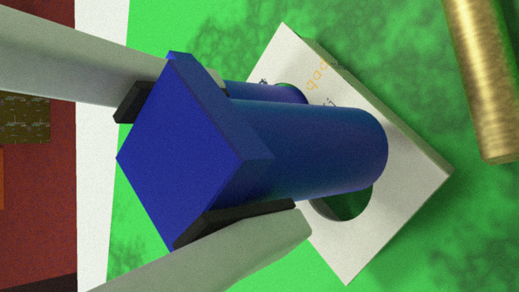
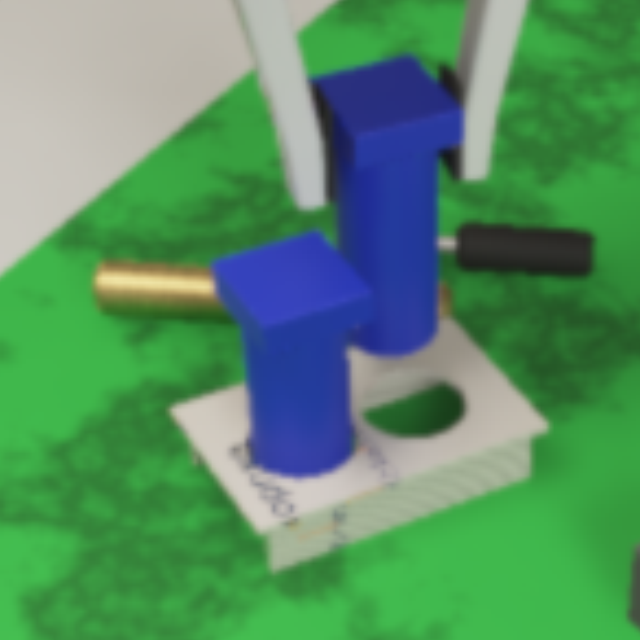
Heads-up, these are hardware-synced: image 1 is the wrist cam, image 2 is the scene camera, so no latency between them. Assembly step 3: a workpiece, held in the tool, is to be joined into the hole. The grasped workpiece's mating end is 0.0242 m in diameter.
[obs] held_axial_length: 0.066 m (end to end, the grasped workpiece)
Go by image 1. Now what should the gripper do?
Move the workpiece 0.92 cm down in the image and 1.35 cm away from the camera. Then push it straight in.
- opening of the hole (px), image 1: (336, 180)
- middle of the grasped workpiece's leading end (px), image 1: (349, 149)
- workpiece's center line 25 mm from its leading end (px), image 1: (298, 152)
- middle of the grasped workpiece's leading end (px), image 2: (389, 326)
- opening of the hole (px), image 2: (413, 403)
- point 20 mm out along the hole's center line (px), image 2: (412, 339)
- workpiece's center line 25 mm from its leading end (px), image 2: (387, 242)
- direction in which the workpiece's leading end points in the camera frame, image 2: [-0.06, 0.71, 0.70]
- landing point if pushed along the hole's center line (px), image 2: (389, 364)
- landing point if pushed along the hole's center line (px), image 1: (370, 148)

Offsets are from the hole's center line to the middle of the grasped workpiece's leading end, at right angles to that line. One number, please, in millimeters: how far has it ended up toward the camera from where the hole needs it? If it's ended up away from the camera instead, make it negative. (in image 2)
-15.3 mm

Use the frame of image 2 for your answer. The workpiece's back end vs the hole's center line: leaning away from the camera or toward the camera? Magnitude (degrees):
0.1° toward
